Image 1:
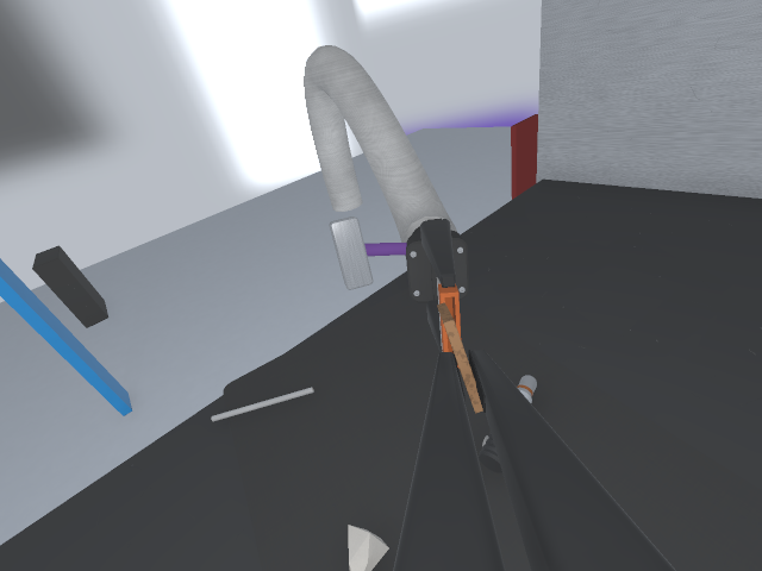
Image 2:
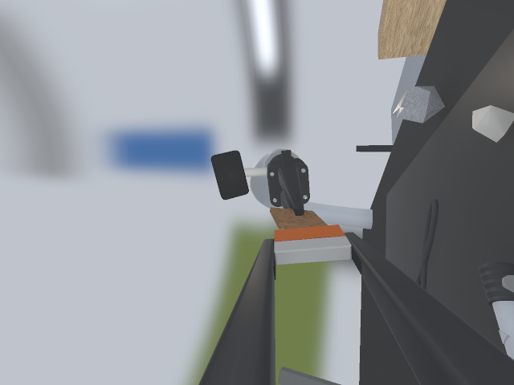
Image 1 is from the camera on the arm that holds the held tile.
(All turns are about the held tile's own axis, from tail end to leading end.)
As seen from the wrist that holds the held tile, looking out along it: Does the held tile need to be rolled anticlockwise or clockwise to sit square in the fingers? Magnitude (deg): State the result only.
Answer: 15° clockwise
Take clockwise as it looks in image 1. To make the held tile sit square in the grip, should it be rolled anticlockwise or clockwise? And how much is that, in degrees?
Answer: 15° clockwise
